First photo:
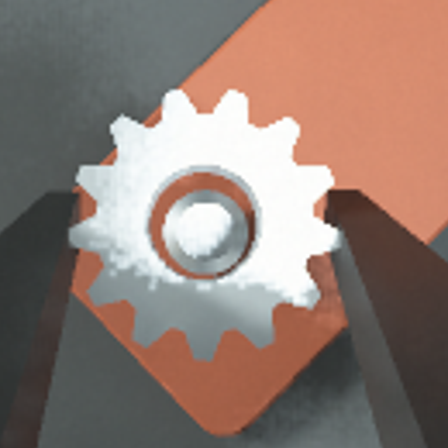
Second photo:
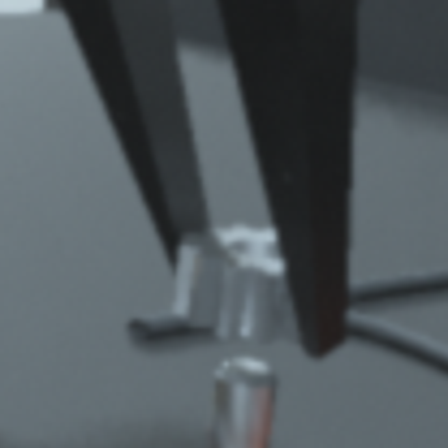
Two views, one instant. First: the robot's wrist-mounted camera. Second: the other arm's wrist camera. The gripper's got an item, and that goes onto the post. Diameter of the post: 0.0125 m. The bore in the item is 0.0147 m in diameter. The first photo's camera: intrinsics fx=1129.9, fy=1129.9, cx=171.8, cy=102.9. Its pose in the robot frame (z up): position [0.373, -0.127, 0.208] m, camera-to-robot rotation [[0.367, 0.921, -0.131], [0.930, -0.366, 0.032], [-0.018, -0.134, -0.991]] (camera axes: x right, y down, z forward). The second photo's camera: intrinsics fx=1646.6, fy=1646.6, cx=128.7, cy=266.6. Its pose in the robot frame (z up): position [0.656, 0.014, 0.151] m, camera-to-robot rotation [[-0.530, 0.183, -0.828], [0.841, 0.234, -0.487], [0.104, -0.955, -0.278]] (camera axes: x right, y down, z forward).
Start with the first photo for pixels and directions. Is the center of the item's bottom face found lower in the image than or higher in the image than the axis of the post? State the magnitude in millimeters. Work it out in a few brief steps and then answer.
Bottom at (203, 225), post at (206, 231)
Gap along the axis ≈ 10.5 mm
Pushed straight on, it lands at (202, 227)
Its miss has a component of 4.6 px toward the top of the picture
Scale that way ≈ 6.85 px/mm
Offset = 4.6 / 6.85 = 0.7 mm
Answer: higher, 0.7 mm
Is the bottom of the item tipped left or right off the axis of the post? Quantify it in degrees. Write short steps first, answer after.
Bottom at (203, 225)
10 mm back along its center line: (203, 223)
If it were straight, that would be at (203, 223)
The difference has a component of 0.0 px left
At about 7.75 px/mm, that's 0.0 / 7.75 = 0.0 mm
Its back end leans asin(0.0 / 10) = 0° that way
Answer: 0 degrees
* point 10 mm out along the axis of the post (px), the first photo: (206, 230)
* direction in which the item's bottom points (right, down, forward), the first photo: [0.02, 0.13, 0.99]
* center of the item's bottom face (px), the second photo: (255, 317)
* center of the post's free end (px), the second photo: (248, 367)
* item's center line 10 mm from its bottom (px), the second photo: (262, 269)
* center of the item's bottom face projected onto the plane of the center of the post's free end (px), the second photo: (249, 365)
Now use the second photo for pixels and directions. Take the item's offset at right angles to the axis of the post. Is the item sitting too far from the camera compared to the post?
Yes
